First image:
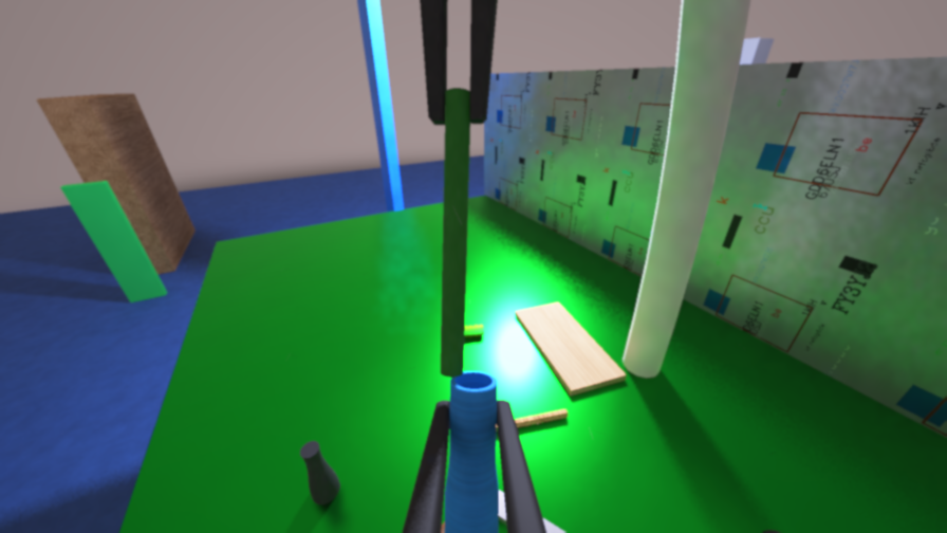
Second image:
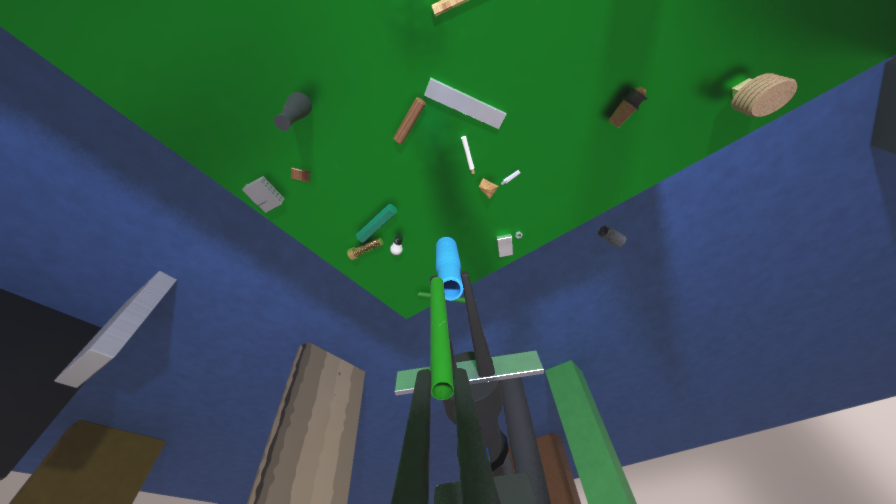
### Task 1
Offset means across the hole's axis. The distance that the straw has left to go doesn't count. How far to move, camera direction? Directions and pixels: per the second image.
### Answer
5.8 mm away from the camera.
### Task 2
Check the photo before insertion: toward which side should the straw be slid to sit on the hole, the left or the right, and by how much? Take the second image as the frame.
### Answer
The right, 9.8 mm
